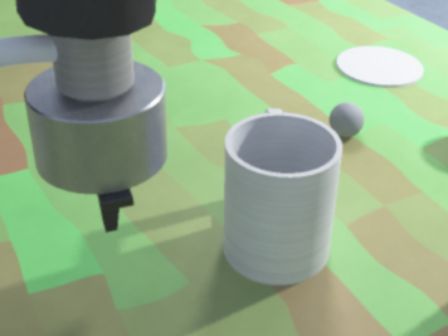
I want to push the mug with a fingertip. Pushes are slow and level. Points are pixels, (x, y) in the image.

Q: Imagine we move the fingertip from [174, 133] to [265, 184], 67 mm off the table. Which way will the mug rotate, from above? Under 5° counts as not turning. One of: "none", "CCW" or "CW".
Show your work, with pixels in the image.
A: In the image, it goes mostly right.
The center of mass is at [278, 198]. Projected to the push's height, it's at [280, 163].
The push's line passes below the center of mass.
Pushing right, below the center of mass, turns it counterclockwise.
Answer: CCW
